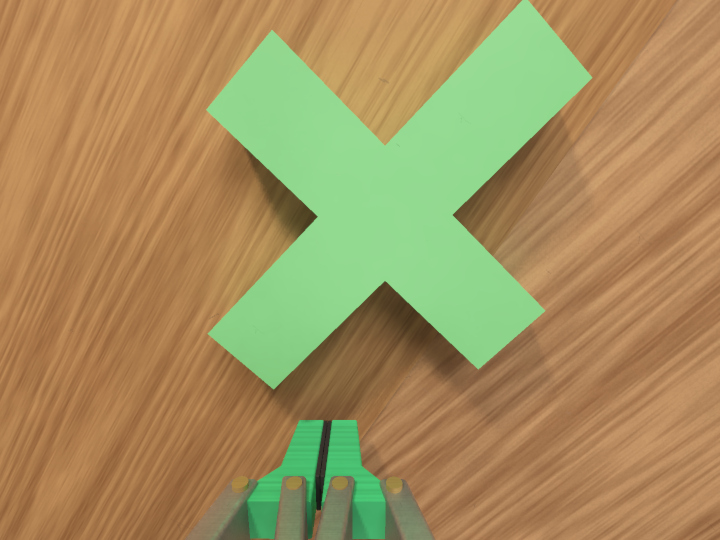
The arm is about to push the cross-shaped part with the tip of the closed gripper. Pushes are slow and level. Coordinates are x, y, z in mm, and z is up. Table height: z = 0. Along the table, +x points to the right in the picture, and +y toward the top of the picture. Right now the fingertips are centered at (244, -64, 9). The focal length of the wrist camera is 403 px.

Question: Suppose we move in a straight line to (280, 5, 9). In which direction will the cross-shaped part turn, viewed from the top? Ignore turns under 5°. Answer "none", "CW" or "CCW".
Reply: CCW
